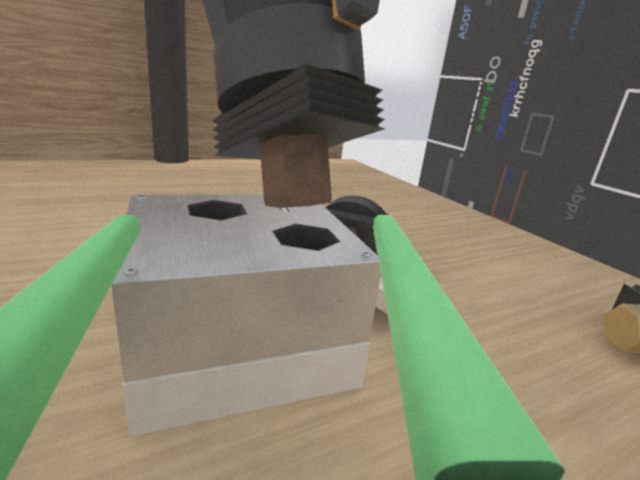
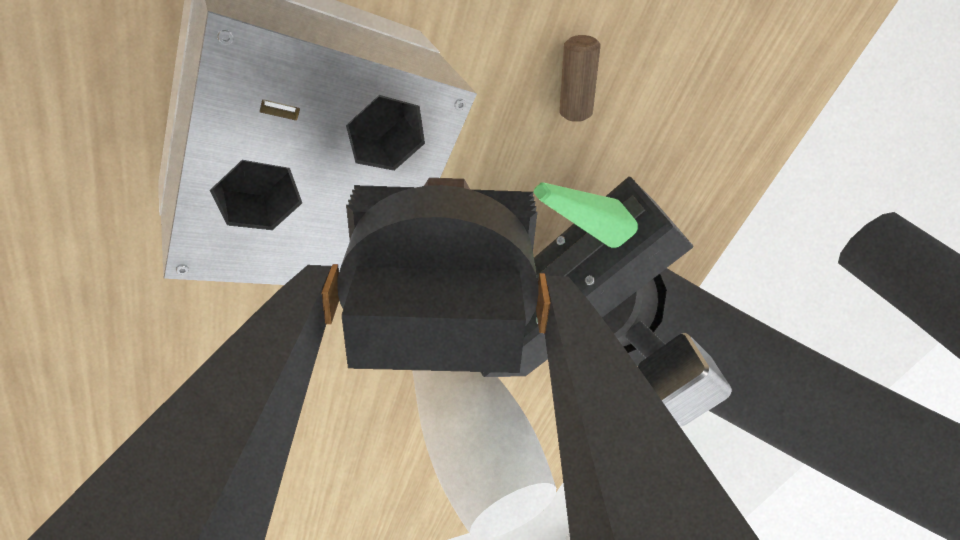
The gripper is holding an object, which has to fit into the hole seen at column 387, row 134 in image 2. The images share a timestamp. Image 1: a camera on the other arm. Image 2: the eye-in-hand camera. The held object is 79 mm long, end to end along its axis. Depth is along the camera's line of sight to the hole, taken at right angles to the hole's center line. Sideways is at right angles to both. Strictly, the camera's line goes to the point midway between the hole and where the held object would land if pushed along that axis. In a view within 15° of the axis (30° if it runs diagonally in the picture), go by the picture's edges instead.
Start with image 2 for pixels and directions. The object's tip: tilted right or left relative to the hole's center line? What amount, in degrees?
right, 17°

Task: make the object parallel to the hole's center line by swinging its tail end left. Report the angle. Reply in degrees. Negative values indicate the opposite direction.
-17

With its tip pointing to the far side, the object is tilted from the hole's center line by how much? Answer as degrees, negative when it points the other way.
19

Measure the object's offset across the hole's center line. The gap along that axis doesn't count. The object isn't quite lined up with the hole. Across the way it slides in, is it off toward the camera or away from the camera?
away

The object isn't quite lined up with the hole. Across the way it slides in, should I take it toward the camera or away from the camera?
toward

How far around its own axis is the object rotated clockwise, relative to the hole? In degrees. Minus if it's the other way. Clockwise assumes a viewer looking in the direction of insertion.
-22

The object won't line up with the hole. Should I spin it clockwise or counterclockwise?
Spin it 22° clockwise.

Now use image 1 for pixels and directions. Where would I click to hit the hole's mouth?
[306, 236]

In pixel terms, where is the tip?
[299, 204]

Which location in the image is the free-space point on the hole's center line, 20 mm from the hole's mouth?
[310, 193]

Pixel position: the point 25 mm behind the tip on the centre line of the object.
[293, 136]

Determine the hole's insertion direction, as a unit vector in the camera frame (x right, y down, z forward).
[-0.10, 0.91, 0.39]

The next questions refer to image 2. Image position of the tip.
[446, 203]

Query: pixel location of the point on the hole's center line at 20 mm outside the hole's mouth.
[404, 162]

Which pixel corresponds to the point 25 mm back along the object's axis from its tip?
[443, 238]

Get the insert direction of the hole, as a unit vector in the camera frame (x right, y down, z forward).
[-0.40, -0.64, 0.66]

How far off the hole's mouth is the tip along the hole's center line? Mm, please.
22.5 mm

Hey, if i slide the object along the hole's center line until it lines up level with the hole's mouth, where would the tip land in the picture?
[426, 172]

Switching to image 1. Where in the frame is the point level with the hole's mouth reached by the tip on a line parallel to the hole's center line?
[294, 259]

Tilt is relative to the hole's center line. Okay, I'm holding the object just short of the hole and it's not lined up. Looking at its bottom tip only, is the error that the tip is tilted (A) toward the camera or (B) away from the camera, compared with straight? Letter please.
A

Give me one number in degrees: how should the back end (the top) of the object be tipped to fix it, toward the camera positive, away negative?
+23°
